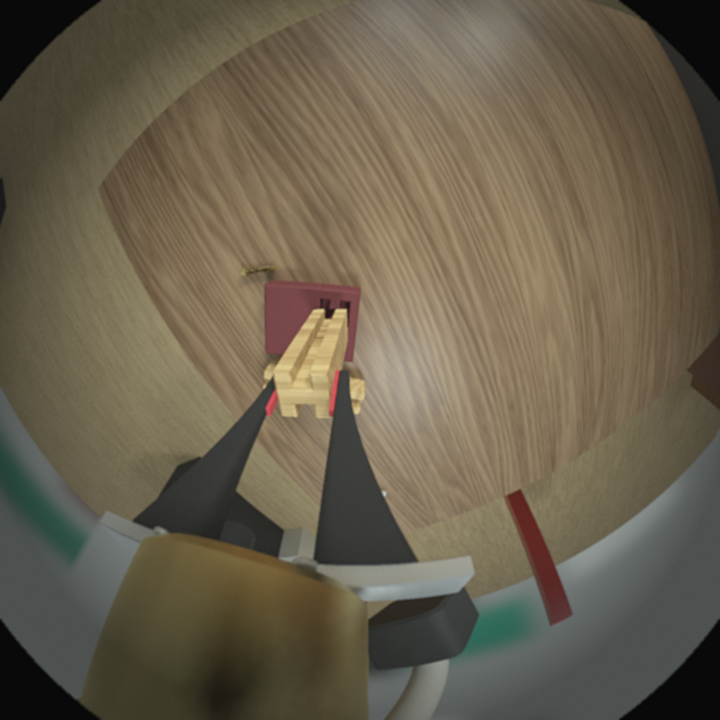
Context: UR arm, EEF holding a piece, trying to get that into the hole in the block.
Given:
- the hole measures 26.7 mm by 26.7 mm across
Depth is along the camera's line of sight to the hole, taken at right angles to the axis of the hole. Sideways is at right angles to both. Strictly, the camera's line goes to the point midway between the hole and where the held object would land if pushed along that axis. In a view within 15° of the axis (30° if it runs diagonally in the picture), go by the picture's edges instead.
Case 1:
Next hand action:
Turn the piece 7 degrees clockwise, as seen from its tail end. Move the piece 0.5 mm to the left and 1.4 mm toward the viewer. Then push it straight in.
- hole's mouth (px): [333, 315]
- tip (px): [331, 324]
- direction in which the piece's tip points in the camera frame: [0.04, -0.45, 0.89]
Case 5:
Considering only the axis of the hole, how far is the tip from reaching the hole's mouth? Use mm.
Can't tell exactly from this far: about 10 to 36 mm. A closer look would settle it.
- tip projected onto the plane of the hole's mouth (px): [333, 316]
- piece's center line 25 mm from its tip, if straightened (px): [327, 335]
